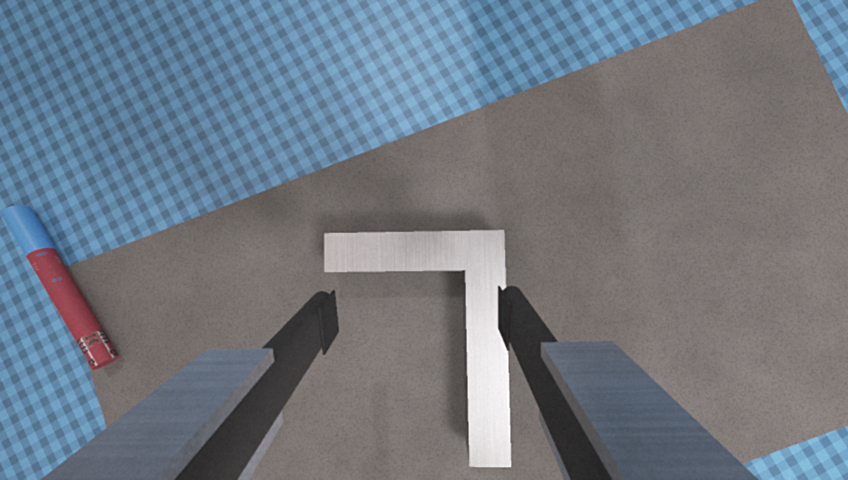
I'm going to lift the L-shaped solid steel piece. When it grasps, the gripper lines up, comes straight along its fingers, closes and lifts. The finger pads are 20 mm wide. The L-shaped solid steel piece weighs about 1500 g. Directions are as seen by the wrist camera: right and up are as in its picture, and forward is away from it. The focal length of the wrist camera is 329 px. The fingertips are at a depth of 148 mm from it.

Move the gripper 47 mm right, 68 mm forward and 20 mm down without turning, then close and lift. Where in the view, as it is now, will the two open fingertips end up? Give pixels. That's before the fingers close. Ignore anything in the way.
(435, 318) and (546, 315)

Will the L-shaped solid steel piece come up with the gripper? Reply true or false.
false

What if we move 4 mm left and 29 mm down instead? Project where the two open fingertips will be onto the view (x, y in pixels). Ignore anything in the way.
(328, 374) and (487, 371)

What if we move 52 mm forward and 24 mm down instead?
(359, 331) and (478, 329)

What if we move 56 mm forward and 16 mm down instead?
(361, 316) and (477, 314)

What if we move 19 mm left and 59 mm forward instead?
(331, 290) and (445, 287)

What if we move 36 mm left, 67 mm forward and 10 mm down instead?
(309, 304) and (418, 301)

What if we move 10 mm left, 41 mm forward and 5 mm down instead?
(338, 304) and (463, 301)

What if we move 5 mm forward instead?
(340, 308) and (495, 304)

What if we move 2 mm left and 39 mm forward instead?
(351, 296) and (477, 292)
